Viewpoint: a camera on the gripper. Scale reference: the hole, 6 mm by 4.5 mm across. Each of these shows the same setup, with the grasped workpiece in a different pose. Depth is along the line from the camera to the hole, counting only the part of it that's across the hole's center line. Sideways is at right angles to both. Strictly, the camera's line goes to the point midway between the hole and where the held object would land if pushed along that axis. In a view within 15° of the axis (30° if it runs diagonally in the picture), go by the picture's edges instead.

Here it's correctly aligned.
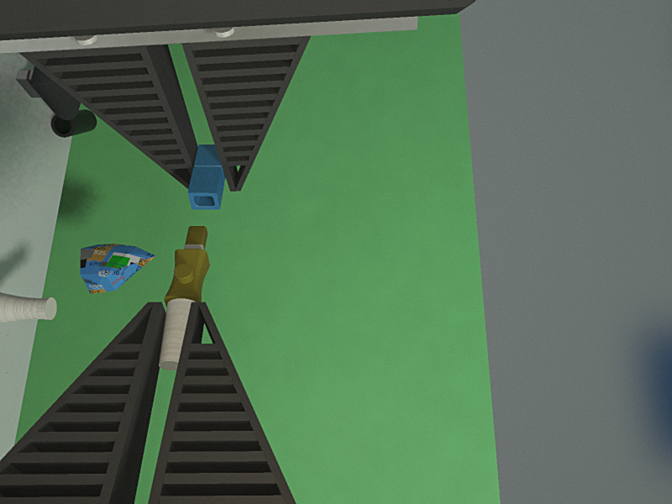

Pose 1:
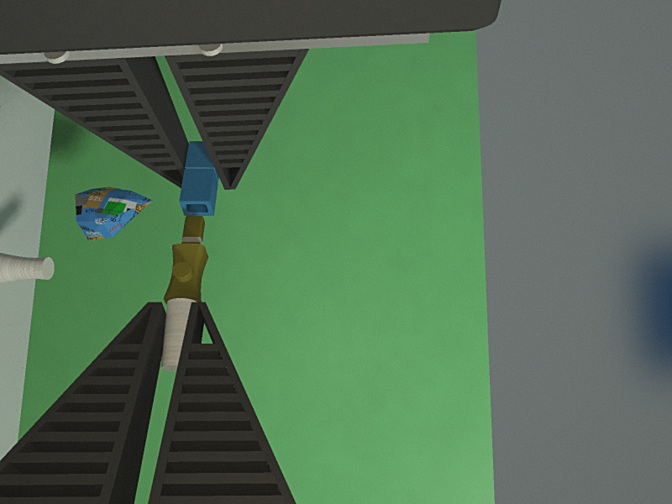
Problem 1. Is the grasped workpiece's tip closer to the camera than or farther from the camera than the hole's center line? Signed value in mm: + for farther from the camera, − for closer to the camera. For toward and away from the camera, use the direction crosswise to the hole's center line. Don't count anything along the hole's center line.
0.0

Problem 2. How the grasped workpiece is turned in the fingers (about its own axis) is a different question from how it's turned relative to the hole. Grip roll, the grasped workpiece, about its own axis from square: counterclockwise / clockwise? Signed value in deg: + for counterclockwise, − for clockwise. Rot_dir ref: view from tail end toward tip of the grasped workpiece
0

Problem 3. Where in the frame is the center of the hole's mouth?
(196, 208)

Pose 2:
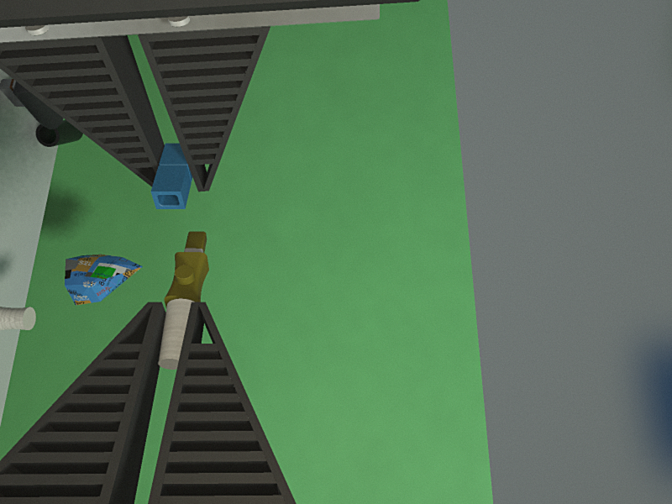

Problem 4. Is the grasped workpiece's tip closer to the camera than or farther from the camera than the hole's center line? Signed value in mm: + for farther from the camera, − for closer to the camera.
2.8

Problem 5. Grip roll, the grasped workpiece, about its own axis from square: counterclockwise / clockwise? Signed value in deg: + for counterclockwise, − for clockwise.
-2

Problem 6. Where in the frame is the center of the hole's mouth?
(168, 200)

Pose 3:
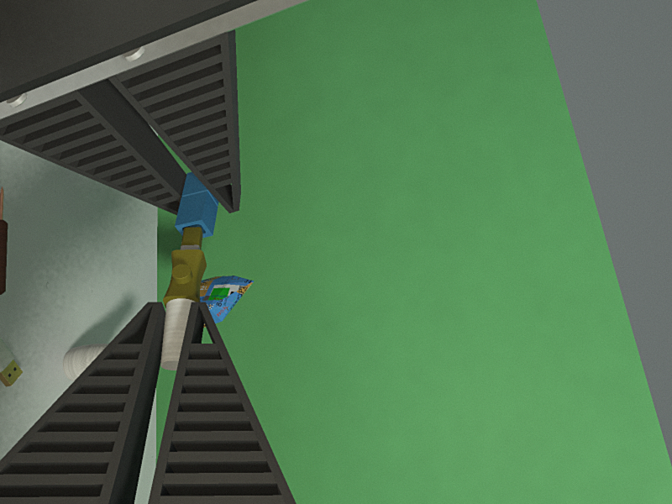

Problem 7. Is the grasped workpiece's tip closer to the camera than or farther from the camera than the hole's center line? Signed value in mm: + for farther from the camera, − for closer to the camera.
-0.1

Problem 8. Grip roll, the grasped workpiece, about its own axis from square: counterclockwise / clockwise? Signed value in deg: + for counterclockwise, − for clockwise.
0

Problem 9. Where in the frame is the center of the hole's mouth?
(194, 230)

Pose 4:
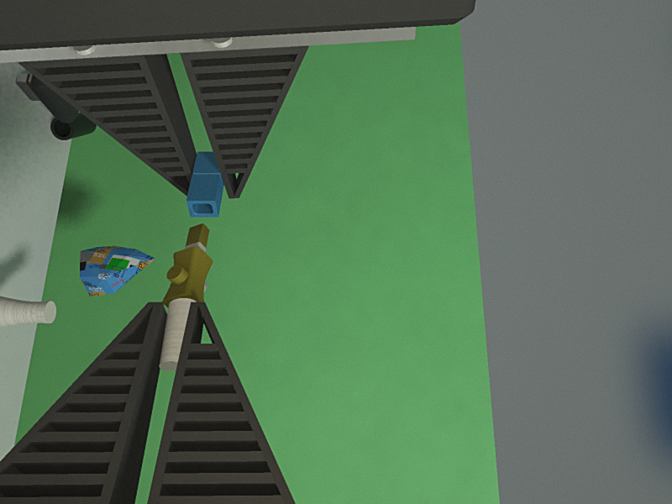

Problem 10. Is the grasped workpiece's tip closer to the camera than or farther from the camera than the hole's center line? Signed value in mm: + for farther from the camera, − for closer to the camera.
-2.3

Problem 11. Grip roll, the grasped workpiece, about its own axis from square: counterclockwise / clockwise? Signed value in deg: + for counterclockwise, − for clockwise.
25

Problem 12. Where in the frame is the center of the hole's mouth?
(202, 209)

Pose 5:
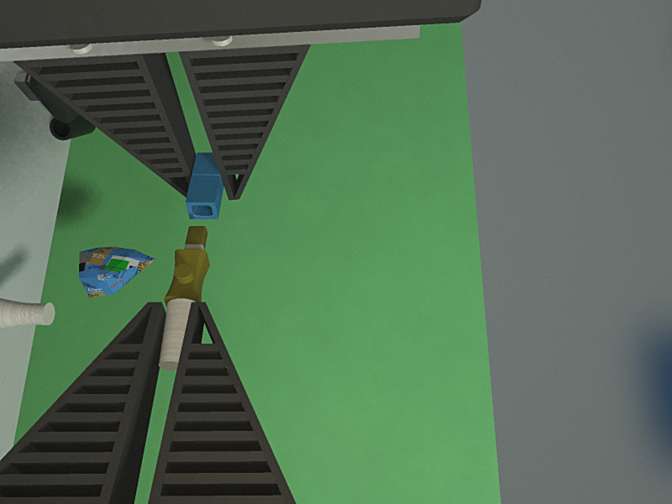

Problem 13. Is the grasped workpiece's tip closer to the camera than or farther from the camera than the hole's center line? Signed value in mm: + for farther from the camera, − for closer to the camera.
0.1

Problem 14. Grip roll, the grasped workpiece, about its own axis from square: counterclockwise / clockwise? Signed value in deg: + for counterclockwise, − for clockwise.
0

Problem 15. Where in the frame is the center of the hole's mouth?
(202, 211)

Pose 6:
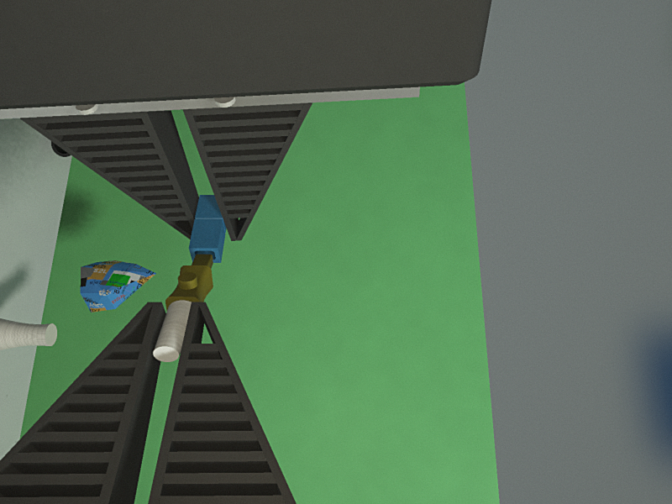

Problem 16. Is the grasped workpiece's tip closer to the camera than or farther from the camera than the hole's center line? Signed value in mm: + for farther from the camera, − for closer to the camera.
-0.2

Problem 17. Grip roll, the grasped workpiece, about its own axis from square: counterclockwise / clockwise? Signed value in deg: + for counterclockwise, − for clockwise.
0

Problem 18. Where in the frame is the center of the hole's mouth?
(205, 255)

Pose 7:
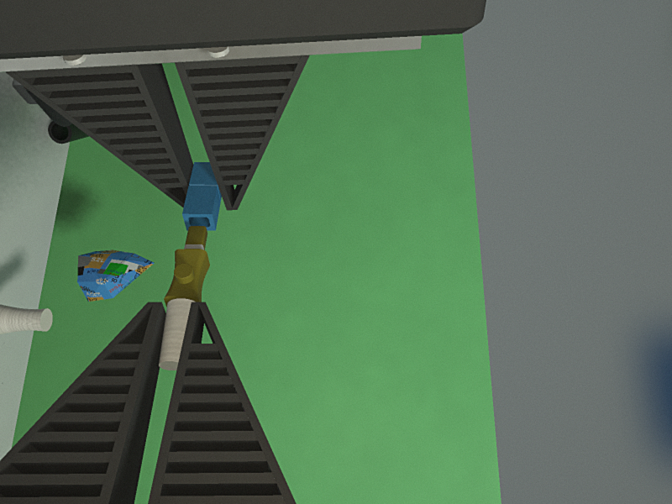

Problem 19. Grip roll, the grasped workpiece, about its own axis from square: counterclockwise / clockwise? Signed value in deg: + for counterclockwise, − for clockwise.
0

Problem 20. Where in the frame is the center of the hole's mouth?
(199, 222)
